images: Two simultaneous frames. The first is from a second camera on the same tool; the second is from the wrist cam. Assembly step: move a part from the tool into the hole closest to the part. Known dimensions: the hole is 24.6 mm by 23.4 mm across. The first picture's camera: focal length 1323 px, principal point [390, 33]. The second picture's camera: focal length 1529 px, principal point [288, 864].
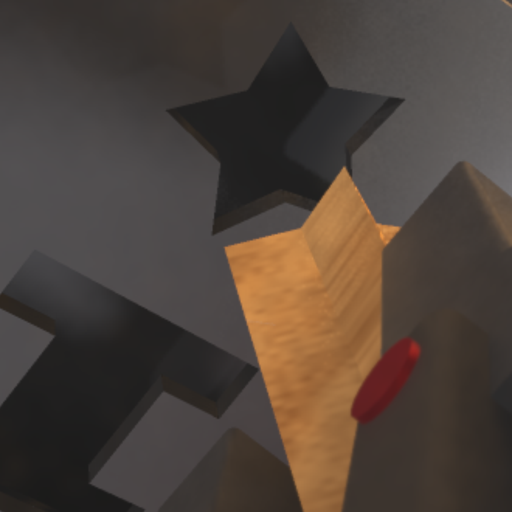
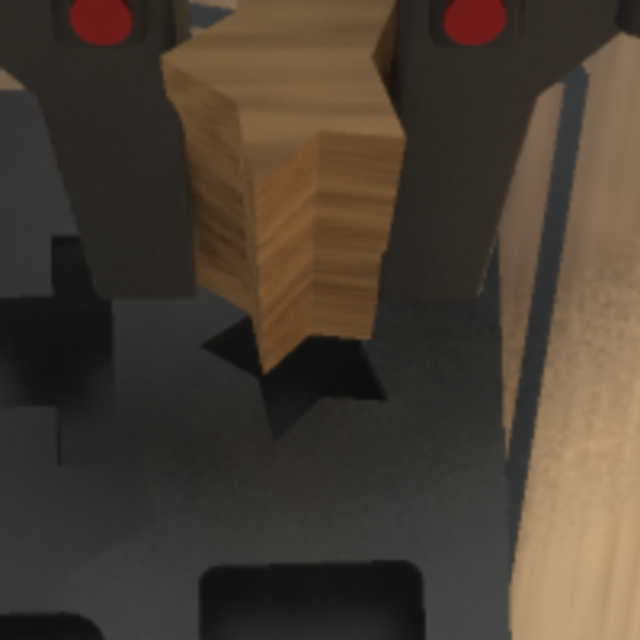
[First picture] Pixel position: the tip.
[335, 272]

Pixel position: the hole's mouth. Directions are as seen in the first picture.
[287, 140]

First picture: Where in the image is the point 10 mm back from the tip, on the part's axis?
[363, 338]

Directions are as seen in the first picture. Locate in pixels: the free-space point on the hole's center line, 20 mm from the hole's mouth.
[324, 236]

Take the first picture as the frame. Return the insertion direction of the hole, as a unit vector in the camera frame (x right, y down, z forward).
[-0.24, -0.35, 0.91]

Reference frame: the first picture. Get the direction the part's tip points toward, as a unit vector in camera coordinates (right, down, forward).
[-0.27, -0.37, 0.89]

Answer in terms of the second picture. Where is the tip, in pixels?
[293, 283]

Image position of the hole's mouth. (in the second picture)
[303, 342]

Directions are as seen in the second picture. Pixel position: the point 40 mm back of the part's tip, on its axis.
[295, 115]

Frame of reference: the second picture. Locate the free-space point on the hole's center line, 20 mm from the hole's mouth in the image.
[304, 280]

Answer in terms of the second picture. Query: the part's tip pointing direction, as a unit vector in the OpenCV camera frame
[0.00, -0.04, 1.00]

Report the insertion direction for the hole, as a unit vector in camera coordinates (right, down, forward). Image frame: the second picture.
[0.00, 0.00, 1.00]

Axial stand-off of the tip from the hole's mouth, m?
0.0230 m

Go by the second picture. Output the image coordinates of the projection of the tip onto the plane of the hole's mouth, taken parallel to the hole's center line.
[293, 354]

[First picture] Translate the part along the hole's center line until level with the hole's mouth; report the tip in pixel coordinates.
[290, 156]

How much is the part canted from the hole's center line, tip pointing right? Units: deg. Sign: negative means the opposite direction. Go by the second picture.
-0.2

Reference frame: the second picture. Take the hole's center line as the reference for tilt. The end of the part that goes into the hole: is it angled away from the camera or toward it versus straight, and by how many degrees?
Away from the camera, 2.3°

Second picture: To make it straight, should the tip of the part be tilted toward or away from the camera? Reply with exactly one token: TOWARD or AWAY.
TOWARD

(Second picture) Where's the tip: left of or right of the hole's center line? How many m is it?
left, 0.0012 m

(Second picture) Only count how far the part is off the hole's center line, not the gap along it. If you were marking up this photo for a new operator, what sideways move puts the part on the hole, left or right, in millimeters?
Right, 1.2 mm

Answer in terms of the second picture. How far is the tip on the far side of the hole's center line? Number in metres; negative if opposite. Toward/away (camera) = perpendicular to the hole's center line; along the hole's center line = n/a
-0.0015

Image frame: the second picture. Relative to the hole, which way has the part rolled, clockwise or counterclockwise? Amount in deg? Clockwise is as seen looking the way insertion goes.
clockwise, 1.8°

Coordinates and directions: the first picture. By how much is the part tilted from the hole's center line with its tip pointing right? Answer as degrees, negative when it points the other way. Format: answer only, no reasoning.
-1.3

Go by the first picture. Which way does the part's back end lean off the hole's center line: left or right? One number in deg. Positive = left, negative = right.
-1.3

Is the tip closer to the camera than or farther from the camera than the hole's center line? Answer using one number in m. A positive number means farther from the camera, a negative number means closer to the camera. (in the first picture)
0.0019
